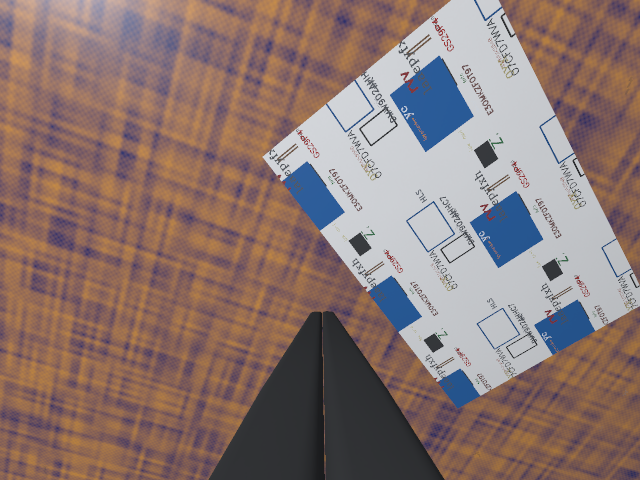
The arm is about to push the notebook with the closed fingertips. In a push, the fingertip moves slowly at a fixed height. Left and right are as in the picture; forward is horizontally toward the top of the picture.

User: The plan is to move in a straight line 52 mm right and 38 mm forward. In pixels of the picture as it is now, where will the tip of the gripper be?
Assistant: (441, 237)

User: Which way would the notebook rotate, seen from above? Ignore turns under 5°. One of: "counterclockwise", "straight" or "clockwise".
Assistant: straight
